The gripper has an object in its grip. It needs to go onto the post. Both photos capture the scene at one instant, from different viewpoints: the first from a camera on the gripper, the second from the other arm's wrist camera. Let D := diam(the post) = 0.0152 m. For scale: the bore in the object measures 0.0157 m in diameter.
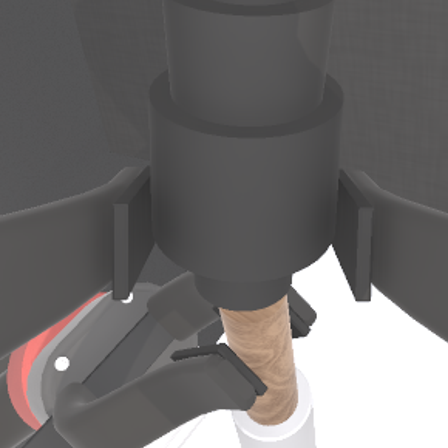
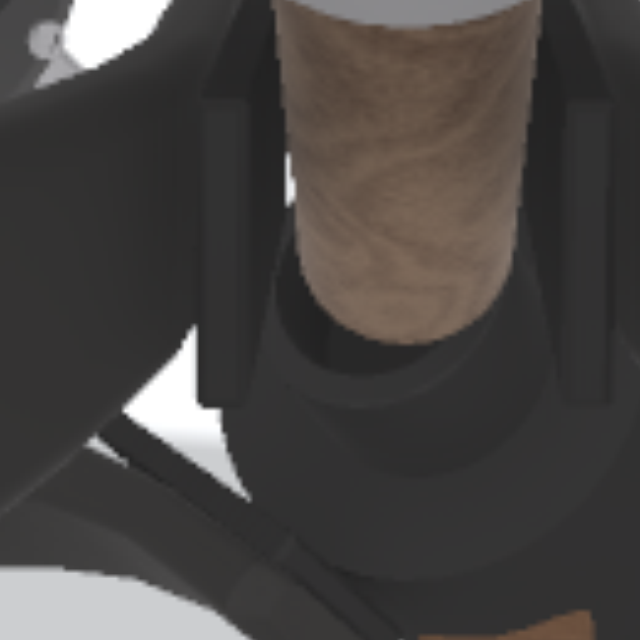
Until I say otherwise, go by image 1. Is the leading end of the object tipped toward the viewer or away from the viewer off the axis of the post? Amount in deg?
Toward, 14.9°
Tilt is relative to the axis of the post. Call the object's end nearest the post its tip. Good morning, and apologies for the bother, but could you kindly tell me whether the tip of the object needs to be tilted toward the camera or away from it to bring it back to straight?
Away
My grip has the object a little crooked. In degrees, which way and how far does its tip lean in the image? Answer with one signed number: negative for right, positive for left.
9.2°
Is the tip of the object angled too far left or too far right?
Too far left
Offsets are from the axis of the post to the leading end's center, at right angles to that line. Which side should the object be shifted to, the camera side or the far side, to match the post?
The far side, 2.1 mm.
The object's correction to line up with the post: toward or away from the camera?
Away
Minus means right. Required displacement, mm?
-1.1 mm
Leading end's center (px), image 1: [243, 277]
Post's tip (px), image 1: [251, 291]
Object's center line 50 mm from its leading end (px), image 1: [248, 51]
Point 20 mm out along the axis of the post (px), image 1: [241, 236]
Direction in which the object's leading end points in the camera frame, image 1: [-0.05, 0.88, 0.48]
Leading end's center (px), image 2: [375, 274]
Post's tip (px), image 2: [406, 238]
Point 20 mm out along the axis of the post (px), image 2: [405, 335]
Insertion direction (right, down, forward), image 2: [0.03, -0.56, -0.83]
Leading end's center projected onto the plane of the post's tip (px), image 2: [374, 228]
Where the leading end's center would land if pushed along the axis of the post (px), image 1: [247, 300]
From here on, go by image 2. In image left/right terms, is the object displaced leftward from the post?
Yes
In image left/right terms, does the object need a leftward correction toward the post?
No
